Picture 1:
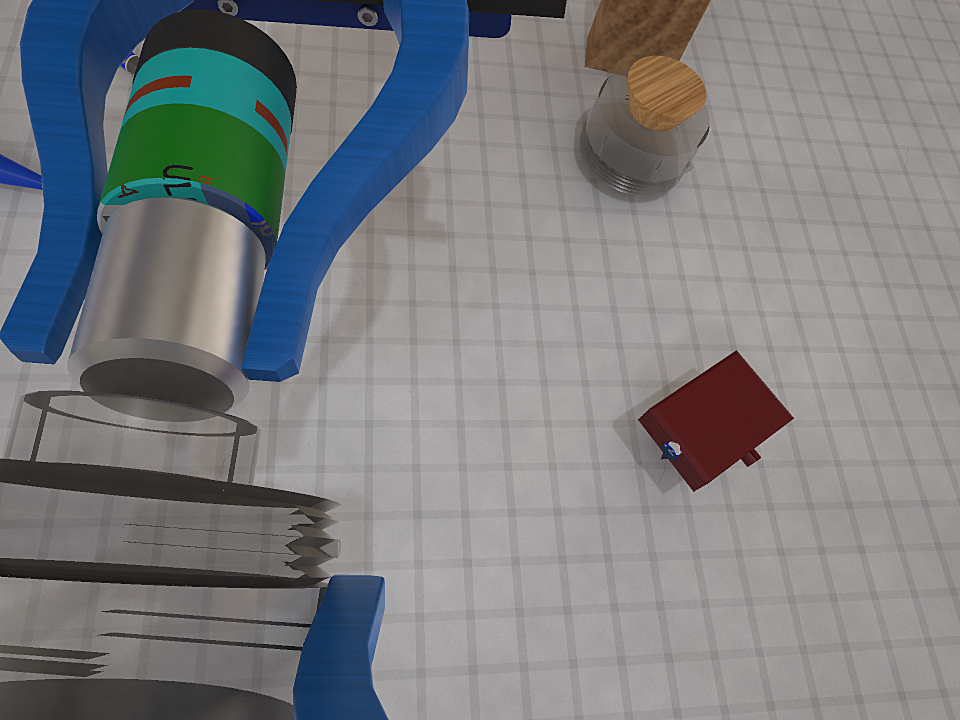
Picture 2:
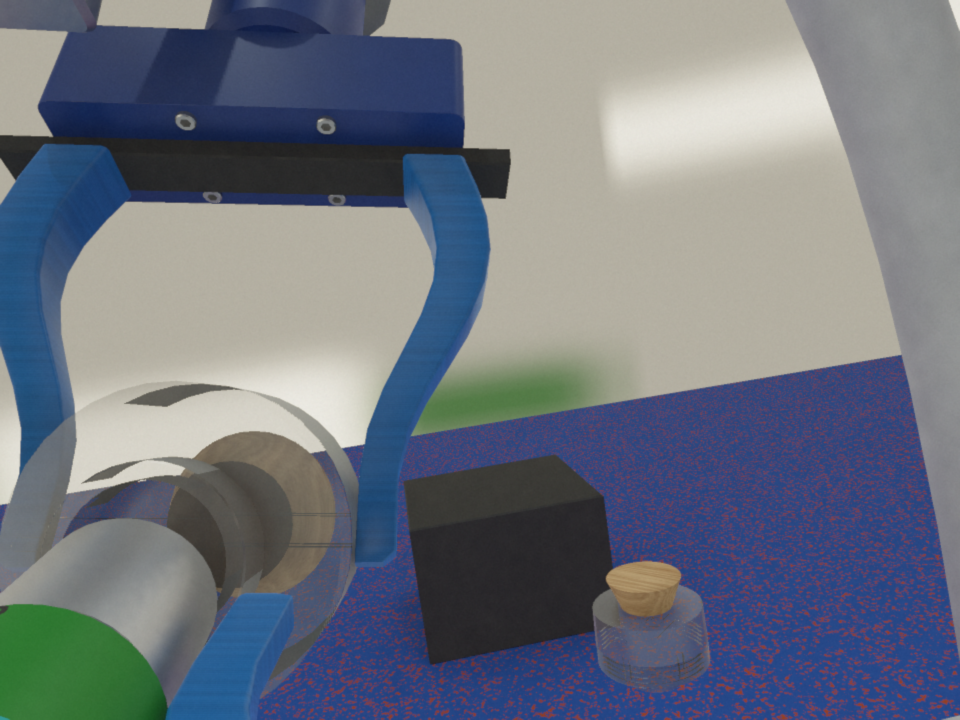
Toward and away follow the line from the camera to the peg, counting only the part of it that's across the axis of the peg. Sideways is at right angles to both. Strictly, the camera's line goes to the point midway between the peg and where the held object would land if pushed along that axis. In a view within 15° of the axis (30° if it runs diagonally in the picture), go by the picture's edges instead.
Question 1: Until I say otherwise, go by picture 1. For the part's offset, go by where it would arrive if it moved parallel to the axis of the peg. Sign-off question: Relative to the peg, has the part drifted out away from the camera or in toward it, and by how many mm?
In toward the camera, 2.3 mm
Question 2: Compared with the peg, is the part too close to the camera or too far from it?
Too close
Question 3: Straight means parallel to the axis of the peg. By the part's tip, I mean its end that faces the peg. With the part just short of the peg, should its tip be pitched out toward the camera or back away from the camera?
Back away from the camera
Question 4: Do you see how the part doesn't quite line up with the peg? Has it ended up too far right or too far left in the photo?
It's ended up too far left.
